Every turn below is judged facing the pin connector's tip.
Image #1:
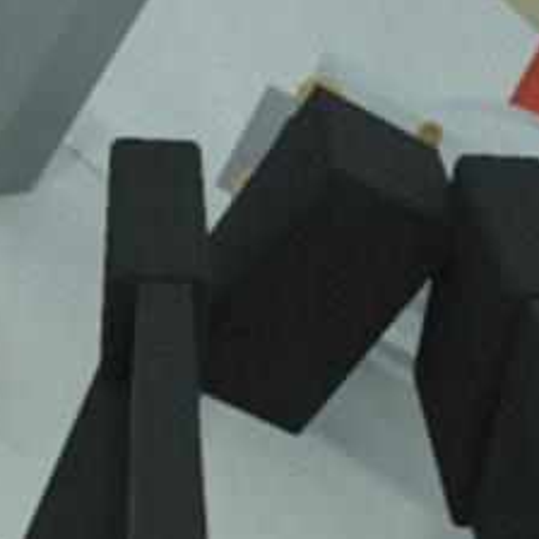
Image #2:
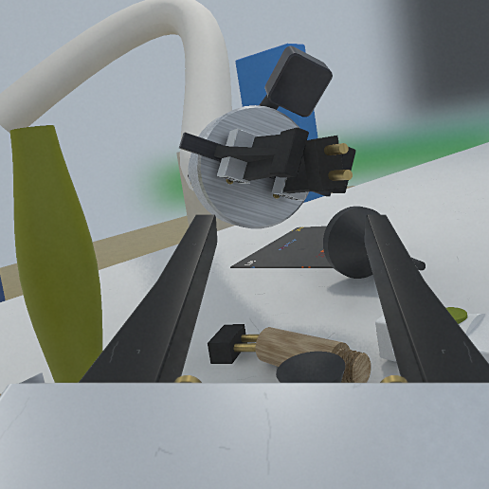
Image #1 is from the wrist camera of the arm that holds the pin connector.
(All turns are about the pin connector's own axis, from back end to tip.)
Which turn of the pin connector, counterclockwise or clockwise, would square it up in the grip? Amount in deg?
Clockwise, 27°

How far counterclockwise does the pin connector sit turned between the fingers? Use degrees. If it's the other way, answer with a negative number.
27
